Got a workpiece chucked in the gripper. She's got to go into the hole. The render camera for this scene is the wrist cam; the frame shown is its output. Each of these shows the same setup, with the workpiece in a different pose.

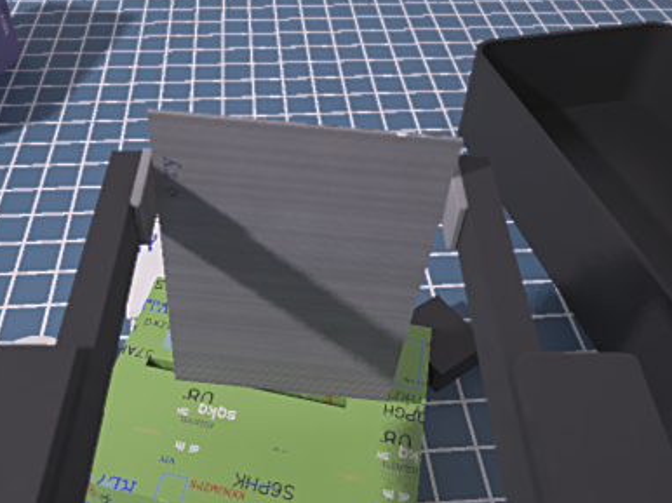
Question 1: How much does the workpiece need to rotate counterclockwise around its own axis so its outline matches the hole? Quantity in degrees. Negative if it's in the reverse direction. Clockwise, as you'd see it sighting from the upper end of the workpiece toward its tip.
-8
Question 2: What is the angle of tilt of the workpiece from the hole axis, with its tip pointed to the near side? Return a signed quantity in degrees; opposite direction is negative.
-1
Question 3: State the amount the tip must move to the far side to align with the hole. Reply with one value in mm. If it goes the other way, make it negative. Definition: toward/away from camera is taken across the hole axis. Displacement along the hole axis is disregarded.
8
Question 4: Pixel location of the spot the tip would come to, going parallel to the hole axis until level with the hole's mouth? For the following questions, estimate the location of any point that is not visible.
(280, 407)
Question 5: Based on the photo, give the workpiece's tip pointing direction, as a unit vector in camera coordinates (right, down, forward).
[-0.05, 0.74, 0.67]

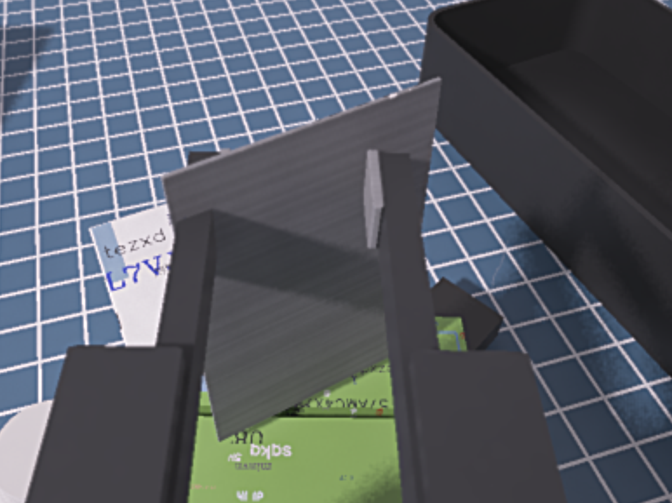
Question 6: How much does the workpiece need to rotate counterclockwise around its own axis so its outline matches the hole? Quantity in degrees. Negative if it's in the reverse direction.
-29
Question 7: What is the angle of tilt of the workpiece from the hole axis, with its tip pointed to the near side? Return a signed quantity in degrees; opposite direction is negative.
2
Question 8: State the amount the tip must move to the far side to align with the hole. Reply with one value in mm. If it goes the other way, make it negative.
-3
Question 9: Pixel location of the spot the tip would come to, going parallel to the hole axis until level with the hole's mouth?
(316, 403)
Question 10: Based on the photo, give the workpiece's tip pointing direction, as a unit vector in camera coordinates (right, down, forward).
[0.04, 0.75, 0.66]

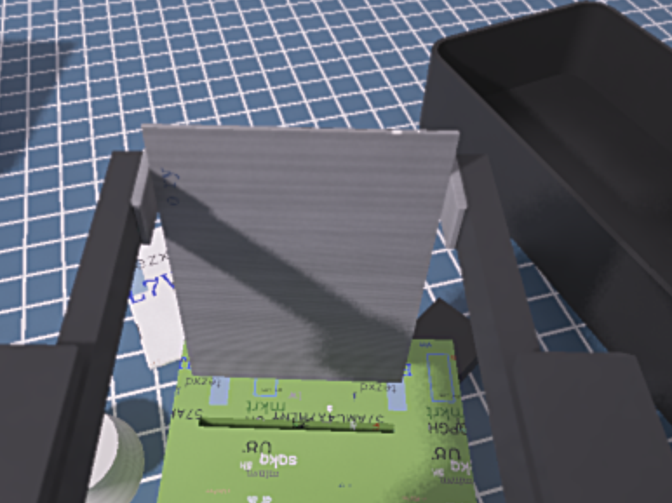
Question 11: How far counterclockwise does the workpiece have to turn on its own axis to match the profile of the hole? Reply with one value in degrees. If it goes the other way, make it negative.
0
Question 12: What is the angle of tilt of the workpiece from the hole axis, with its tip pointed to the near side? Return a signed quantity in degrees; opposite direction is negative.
0
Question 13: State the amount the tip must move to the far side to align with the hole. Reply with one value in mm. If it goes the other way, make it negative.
0
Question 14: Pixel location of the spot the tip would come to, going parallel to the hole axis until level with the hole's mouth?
(296, 425)
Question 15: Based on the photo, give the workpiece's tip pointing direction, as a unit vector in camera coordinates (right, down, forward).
[0.00, 0.71, 0.71]

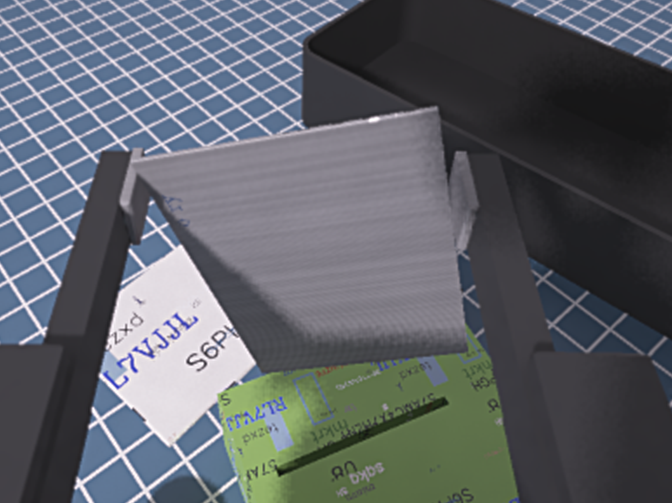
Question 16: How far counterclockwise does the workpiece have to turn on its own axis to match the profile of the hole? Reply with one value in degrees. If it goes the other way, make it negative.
24
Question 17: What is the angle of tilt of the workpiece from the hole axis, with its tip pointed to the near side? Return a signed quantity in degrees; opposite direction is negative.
-6
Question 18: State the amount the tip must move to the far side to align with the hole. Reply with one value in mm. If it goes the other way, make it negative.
-2
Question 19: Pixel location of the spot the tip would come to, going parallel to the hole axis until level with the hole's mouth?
(353, 424)
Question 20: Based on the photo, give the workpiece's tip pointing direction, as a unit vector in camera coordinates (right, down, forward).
[0.25, 0.65, 0.72]

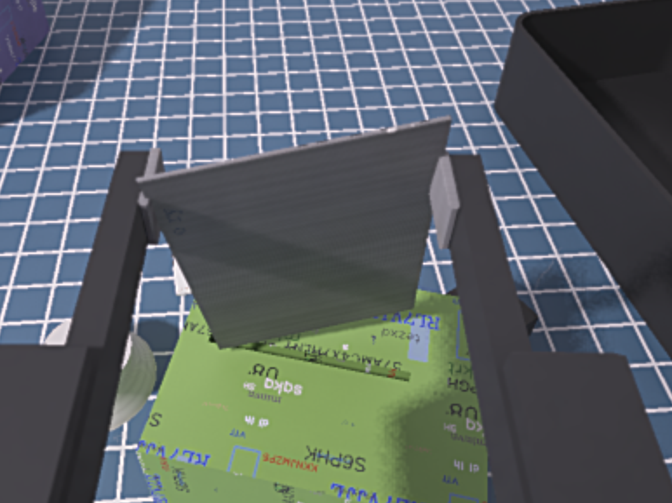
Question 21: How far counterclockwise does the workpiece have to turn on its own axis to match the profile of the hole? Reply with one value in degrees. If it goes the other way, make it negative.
-23
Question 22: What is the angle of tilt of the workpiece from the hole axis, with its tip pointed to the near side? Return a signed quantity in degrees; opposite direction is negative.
-13
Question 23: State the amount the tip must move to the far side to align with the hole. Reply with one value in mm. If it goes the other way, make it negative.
-6
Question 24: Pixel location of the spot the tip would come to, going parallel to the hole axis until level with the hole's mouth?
(316, 339)
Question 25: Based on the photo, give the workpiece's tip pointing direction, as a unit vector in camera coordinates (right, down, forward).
[0.08, 0.55, 0.83]
